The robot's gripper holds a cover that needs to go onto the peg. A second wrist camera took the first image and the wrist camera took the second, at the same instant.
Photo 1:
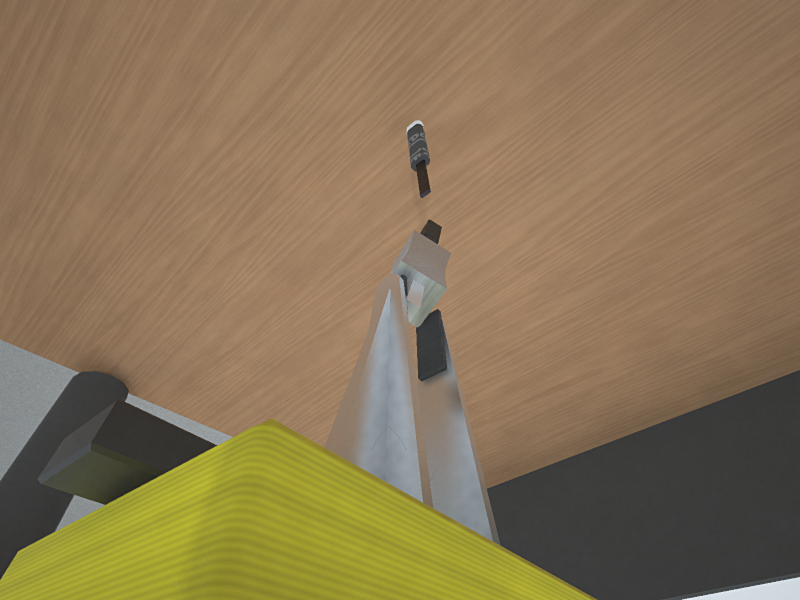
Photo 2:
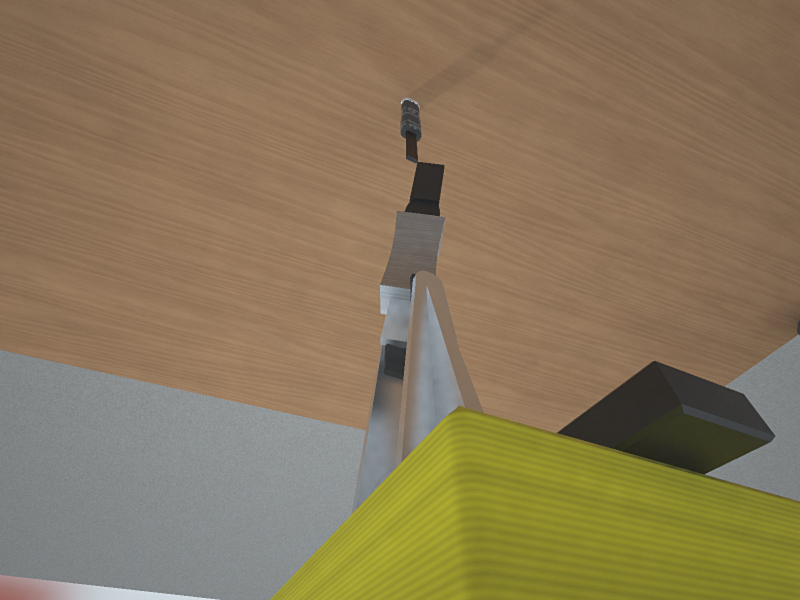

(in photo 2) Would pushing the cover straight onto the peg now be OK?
Not yet. Swing the cover's tail end 10° right and 15° towards the camera, pivoting on its leading end. Roll it 22° clockwise, as seen from its tail end. Move the cover 8.1 mm left and 3.5 mm away from the camera. Then push it straight on.
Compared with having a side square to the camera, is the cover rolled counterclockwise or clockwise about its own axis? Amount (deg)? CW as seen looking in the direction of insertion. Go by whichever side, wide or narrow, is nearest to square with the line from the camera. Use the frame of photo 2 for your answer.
counterclockwise, 3°
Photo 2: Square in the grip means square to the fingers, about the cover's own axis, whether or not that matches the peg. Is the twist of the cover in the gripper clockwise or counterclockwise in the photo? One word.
counterclockwise
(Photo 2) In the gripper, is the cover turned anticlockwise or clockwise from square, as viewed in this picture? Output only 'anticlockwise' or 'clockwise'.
anticlockwise
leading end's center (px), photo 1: (429, 232)
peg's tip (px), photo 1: (425, 193)
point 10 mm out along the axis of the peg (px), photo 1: (426, 203)
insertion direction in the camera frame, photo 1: [-0.03, -0.67, 0.75]
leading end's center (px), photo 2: (430, 170)
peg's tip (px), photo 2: (412, 159)
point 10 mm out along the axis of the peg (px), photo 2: (412, 167)
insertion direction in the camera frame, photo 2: [0.01, -0.64, 0.77]
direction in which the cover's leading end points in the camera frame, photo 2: [0.16, -0.82, 0.55]
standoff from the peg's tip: 23.7 mm
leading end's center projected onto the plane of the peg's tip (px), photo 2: (428, 150)
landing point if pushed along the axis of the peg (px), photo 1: (425, 208)
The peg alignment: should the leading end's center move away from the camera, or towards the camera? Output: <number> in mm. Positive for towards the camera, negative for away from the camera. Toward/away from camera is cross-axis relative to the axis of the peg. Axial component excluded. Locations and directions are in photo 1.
8.7
